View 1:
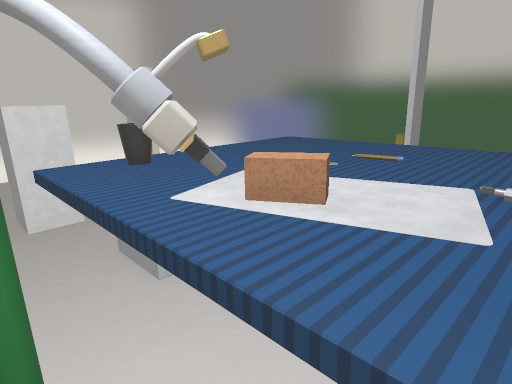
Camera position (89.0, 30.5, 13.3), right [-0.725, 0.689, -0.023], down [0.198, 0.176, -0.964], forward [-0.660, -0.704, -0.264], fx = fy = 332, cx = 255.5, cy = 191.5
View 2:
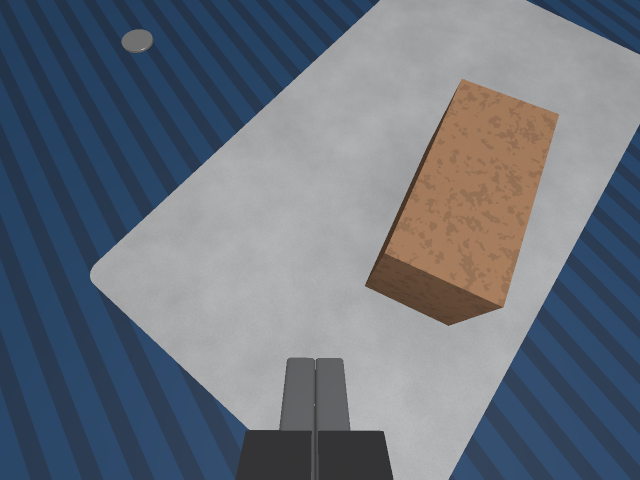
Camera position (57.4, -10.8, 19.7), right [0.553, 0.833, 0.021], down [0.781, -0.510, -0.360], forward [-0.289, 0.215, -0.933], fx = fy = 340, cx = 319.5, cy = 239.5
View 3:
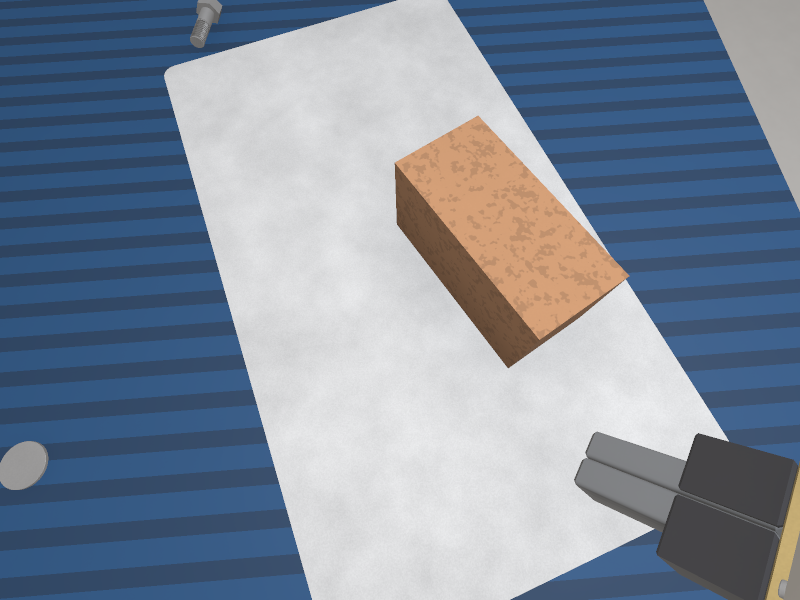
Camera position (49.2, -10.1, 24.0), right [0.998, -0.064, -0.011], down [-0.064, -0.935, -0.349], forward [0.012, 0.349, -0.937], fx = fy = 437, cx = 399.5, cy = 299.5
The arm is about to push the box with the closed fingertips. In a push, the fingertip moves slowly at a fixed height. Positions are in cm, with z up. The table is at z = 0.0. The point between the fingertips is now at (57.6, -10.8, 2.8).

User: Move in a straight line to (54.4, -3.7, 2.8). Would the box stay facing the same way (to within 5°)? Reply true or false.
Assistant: false
